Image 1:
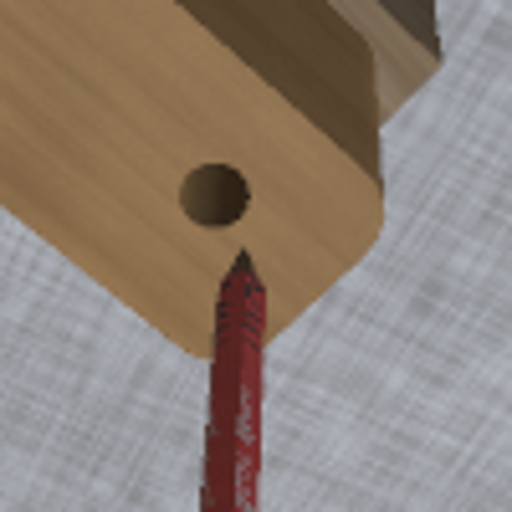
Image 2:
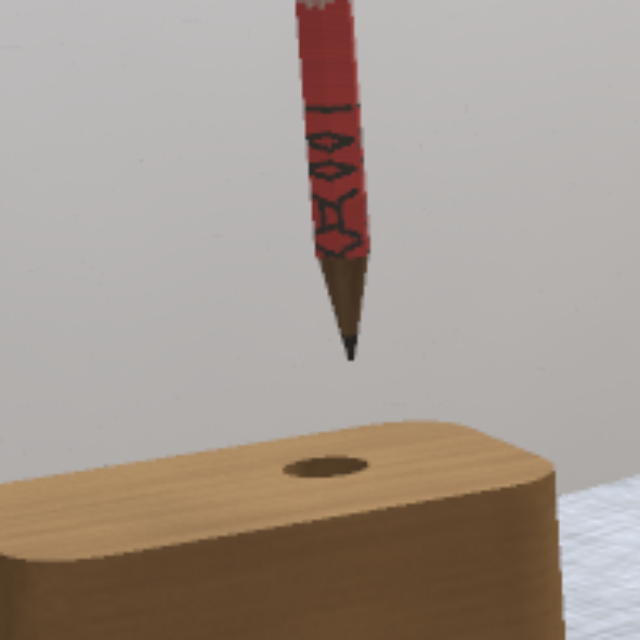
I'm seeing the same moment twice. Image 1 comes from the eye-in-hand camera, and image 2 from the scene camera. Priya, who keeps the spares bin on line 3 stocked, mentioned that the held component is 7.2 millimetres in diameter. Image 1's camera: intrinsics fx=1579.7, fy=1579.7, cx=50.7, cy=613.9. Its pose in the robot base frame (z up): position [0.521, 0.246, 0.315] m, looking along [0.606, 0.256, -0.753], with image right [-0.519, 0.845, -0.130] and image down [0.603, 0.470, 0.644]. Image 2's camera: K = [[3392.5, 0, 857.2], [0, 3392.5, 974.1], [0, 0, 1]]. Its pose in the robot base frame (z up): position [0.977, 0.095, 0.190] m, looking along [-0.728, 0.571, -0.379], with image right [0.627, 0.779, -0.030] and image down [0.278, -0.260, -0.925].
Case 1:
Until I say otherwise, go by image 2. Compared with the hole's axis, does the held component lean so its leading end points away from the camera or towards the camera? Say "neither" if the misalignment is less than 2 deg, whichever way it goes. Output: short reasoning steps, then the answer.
If it were straight, the held component would be seen about 78° from end-on
It's seen about 79° from end-on
Its back end leans 79 - 78 = 1° away from the camera, so its leading end points towards the camera
=> neither
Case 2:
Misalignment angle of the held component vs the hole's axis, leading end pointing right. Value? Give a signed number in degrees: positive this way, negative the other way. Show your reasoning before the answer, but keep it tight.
Leading end at (351,360)
30 mm back along its center line: (332,110)
If it were straight, that would be at (329,110)
The difference has a component of 2.6 px right
At about 8.44 px/mm, that's 2.6 / 8.44 = 0.3 mm
Its back end leans asin(0.3 / 30) = 1° that way, so its leading end points left
=> -1
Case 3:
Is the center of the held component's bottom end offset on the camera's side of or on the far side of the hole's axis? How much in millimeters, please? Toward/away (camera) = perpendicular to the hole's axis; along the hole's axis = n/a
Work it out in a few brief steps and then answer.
Image 2: leading end at (351,360), hole at (325,467)
Image 1: leading end at (243,249), hole at (214,196)
Let g be the gap along the axis, d the offset away from image 2's camera, and s the offset to the right in image 2
s ≈ 4.3 mm
In image 2 it looks 12.7 mm out along the axis: 0.97 g + 0.23 d = 12.7
In image 1 it looks 5.2 mm across the axis (right is positive): 0.86 d + 0.52 s = 5.2
Solving: g = 12.3 mm, d = 3.4 mm
=> Far side, 3.4 mm
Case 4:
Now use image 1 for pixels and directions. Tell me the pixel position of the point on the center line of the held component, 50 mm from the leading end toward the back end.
(232,445)
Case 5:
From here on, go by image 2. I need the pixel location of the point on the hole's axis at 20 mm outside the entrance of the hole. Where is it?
(310,304)
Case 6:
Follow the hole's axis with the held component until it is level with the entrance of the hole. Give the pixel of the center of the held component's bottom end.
(359,458)
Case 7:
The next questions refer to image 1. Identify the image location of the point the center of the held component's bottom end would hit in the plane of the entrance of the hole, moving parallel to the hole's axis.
(247,211)
